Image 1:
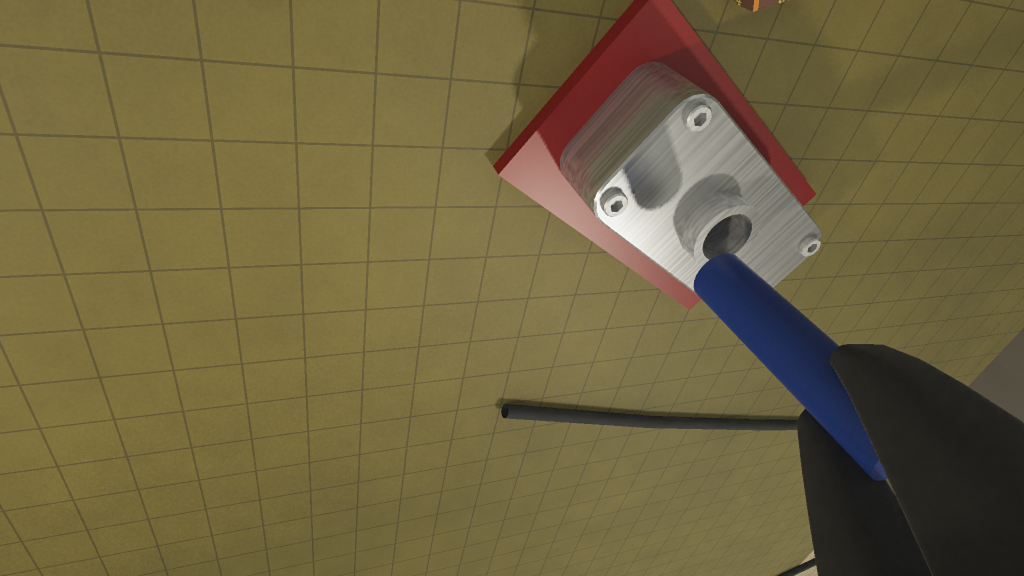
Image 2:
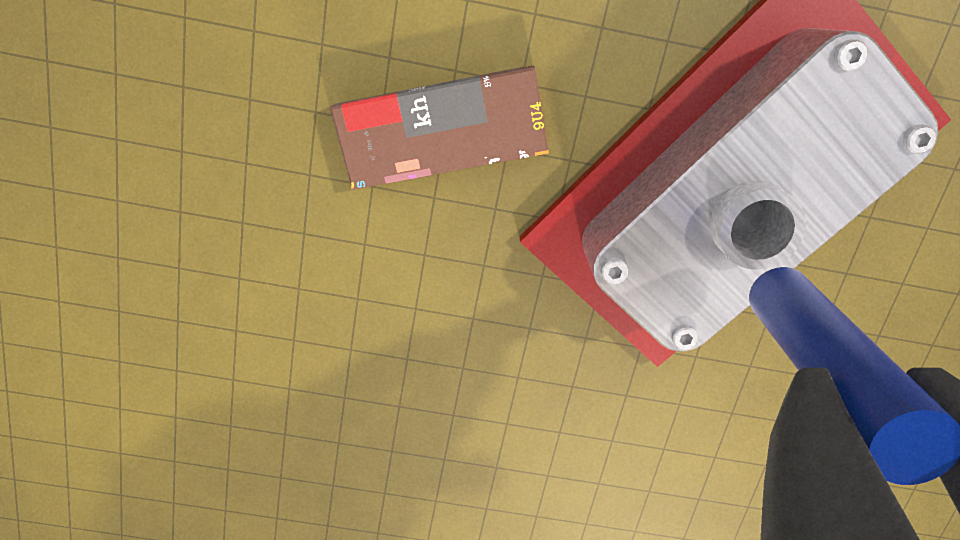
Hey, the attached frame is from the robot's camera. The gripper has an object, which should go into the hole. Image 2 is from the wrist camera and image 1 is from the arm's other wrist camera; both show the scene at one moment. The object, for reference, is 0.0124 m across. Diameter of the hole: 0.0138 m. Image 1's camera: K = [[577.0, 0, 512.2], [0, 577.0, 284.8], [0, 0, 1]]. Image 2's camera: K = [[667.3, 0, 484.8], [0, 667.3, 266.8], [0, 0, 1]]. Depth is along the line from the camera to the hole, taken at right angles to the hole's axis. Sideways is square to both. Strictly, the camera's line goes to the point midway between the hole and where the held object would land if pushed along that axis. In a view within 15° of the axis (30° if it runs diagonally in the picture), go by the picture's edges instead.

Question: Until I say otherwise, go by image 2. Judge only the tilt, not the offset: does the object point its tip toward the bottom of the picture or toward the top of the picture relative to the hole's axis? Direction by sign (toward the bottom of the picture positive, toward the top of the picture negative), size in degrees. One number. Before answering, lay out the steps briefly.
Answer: Tip at [779, 294]
50 mm back along its center line: [909, 440]
If it were straight, that would be at [926, 440]
The difference has a component of 0.2 px toward the bottom of the picture
At about 6.25 px/mm, that's 0.2 / 6.25 = 0.0 mm
Its back end leans asin(0.0 / 50) = 0° that way
=> 0
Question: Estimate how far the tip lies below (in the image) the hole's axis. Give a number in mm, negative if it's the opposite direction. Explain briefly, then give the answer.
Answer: Tip at [779, 294], hole at [762, 230]
Gap along the axis ≈ 11.3 mm
Pushed straight in, it lands at [758, 274]
Its miss has a component of 44.3 px toward the bottom of the picture
Scale that way ≈ 4.29 px/mm
Offset = 44.3 / 4.29 = 10.3 mm
=> 10.3
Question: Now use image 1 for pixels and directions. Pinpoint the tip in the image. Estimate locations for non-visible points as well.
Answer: [717, 275]
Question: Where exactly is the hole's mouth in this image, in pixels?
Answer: [727, 238]
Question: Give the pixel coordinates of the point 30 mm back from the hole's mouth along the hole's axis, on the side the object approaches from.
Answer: [811, 317]
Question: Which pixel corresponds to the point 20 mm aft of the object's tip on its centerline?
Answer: [774, 331]
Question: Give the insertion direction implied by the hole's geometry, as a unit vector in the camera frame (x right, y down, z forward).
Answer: [-0.32, -0.61, 0.72]
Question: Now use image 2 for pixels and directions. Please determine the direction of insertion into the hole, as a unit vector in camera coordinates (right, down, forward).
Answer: [0.00, -0.37, 0.93]
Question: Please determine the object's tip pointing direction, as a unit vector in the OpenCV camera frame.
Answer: [0.05, -0.37, 0.93]
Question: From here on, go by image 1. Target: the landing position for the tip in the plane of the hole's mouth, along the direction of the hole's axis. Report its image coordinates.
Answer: [690, 248]
